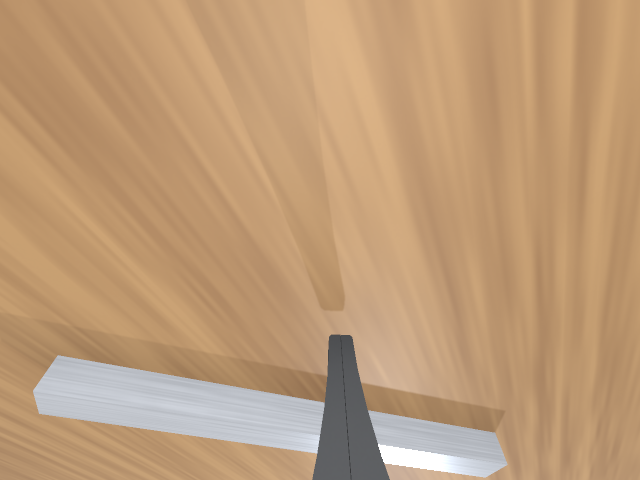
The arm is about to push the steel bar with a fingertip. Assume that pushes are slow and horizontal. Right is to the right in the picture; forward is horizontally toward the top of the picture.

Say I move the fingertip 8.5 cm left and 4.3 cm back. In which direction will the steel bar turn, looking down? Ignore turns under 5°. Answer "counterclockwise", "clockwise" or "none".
counterclockwise
